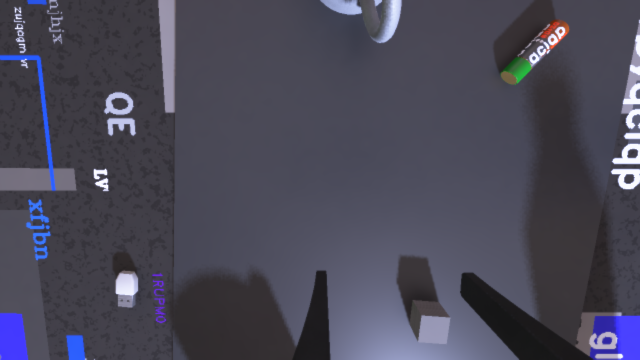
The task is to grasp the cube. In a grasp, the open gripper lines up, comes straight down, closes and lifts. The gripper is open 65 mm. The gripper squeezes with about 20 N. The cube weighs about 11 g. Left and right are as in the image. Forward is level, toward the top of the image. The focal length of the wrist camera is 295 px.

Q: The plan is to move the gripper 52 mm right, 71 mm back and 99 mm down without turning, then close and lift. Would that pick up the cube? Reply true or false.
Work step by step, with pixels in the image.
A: Open fingertips: [385, 305] and [462, 306]
Their height above the table: 4 mm
Way in: clear.
The fingers overlap it by 19 mm from their tips.
Width at the pads: 22 mm
Once gripped, the pads press on it head-on.
Weight: about 11 g
Center of mass: [428, 321], 9 mm horizontally from the middle of where it's gripped
The pads can hold that.
Answer: true

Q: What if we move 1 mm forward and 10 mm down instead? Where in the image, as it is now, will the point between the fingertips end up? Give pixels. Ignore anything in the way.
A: [389, 270]

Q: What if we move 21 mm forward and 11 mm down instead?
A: [389, 233]

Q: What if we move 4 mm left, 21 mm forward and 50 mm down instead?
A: [369, 215]

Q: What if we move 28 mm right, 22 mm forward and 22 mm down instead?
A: [435, 225]

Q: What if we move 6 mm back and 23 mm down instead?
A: [383, 273]

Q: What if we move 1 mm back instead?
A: [393, 285]
